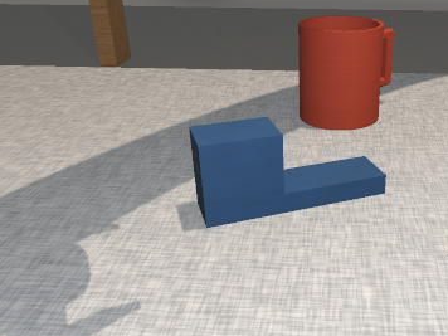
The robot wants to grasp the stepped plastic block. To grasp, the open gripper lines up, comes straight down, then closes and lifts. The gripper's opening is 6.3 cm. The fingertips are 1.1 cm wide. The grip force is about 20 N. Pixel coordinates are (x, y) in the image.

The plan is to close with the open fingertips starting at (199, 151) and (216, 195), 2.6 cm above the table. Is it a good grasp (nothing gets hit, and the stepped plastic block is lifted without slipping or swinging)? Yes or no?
Yes
